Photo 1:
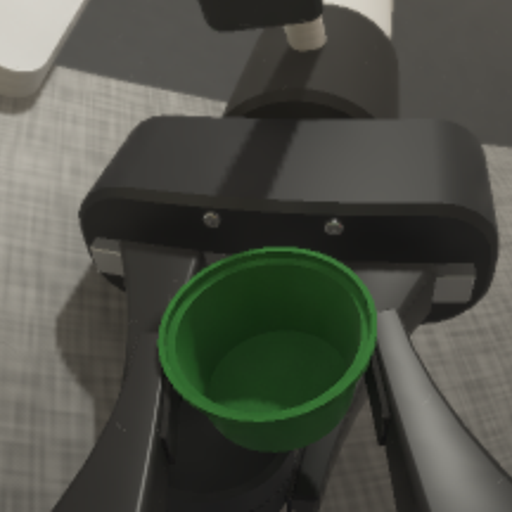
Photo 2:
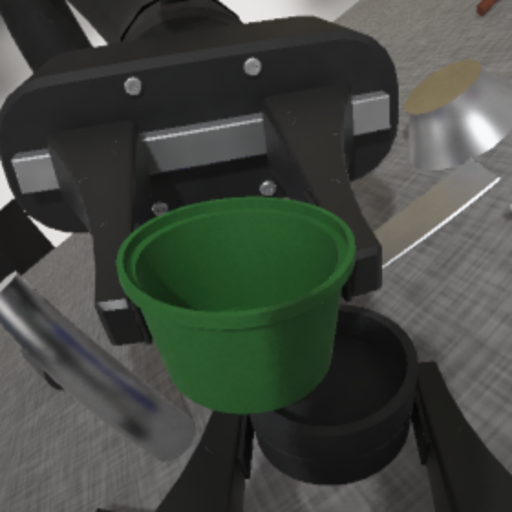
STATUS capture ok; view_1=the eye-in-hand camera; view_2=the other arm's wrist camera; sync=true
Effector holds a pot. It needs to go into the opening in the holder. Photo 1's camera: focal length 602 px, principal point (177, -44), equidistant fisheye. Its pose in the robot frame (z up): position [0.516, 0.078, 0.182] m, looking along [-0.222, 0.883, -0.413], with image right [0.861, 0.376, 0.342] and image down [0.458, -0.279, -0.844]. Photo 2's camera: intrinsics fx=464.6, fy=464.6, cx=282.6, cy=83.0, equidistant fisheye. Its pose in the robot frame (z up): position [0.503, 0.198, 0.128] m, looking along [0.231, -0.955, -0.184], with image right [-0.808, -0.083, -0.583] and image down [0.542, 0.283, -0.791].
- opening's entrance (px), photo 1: (207, 429)
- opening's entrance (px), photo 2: (328, 362)
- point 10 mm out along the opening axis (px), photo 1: (201, 405)
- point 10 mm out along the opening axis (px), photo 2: (326, 330)
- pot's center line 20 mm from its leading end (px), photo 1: (268, 335)

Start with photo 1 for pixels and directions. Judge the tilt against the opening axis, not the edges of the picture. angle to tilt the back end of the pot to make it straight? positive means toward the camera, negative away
-5.3°

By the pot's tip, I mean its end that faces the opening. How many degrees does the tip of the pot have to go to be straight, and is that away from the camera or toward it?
5.3°, toward the camera
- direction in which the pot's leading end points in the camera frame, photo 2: [0.06, 0.98, 0.17]
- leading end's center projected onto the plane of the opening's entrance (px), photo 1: (280, 415)
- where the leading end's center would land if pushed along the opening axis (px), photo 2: (257, 390)
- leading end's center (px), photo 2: (248, 353)

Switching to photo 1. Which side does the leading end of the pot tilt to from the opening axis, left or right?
right

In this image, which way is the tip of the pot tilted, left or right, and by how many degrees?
Right, 4.3 degrees

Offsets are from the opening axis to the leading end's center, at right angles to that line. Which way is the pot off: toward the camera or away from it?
Away from the camera, 1 mm.
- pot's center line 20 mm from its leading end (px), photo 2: (236, 260)
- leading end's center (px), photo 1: (279, 387)
